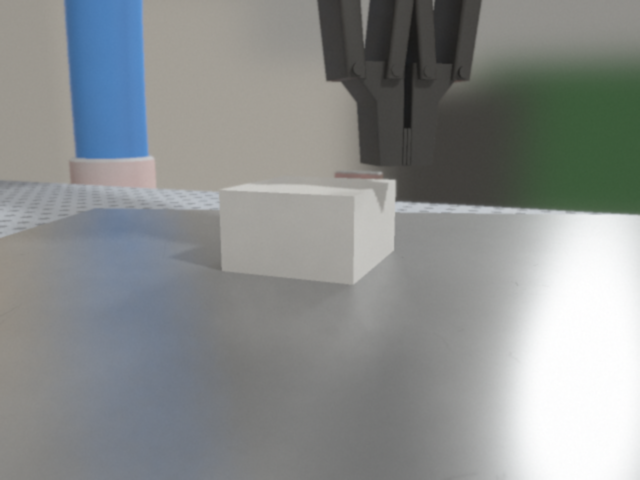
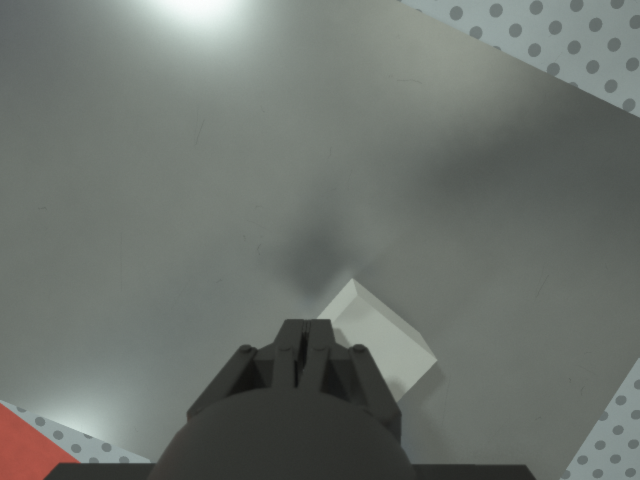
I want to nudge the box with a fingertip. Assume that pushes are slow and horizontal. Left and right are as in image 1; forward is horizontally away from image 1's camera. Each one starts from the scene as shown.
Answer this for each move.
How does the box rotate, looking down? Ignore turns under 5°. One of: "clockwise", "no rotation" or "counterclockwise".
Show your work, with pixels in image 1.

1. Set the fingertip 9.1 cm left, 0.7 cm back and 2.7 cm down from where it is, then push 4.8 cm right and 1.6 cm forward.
Center of mass: (314, 222)
Path: (166, 235) to (289, 227)
The line of the push goes through the center of mass.
The fingertip meets that side 40° from head-on, so it slides along it, and the force ends up right of the center of mass.
That turns it counterclockwise.
Answer: counterclockwise

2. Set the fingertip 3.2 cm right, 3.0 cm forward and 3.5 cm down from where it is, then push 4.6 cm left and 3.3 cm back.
Center of mass: (314, 222)
Path: (453, 235) to (358, 252)
Looking along the push, its line passes 2.4 cm left of the center of mass.
Pushing on the left turns it clockwise.
Answer: clockwise

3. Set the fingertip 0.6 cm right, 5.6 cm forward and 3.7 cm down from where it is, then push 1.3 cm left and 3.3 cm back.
Center of mass: (314, 222)
Path: (391, 229) to (371, 243)
Looking along the push, its line passes 2.0 cm left of the center of mass.
Pushing on the left turns it clockwise.
Answer: clockwise

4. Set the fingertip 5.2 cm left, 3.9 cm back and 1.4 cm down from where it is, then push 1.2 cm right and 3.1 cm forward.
Center of mass: (314, 222)
Path: (252, 216) to (292, 203)
The line of the push goes through the center of mass.
That leaves almost no lever to turn it.
Answer: no rotation
